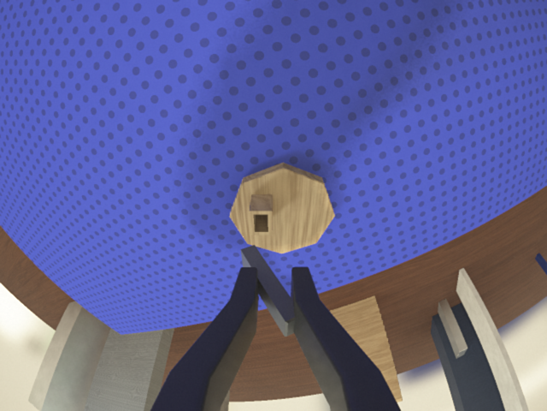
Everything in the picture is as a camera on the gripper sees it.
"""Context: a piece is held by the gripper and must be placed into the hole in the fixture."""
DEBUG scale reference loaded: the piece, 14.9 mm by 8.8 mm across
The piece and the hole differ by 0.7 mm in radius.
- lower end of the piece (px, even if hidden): [248, 255]
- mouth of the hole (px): [261, 223]
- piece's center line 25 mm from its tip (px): [265, 283]
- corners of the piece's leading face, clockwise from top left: [241, 249], [252, 245], [254, 260], [243, 264]
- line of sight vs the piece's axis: 47°
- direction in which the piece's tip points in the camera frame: [-0.45, -0.48, 0.75]
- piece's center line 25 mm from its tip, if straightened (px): [244, 288]
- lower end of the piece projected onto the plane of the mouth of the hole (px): [251, 218]
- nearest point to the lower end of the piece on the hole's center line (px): [258, 259]
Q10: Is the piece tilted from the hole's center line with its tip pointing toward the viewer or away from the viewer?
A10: away
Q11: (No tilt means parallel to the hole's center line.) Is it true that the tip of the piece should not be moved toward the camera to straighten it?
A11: No
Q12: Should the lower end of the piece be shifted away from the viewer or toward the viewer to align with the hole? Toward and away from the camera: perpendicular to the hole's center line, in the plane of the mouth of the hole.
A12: away
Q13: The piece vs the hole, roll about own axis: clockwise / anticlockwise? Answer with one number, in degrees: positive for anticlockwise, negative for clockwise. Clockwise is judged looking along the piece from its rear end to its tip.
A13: 0
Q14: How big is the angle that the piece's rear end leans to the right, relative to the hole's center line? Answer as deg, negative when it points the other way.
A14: 26
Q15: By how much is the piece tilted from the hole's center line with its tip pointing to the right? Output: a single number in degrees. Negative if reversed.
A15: -26
